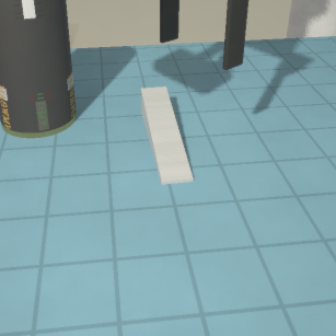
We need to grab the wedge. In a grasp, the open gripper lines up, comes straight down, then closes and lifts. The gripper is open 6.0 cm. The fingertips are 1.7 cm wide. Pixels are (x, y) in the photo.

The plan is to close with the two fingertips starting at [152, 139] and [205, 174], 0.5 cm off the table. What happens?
A finger hits the wedge on the way in.
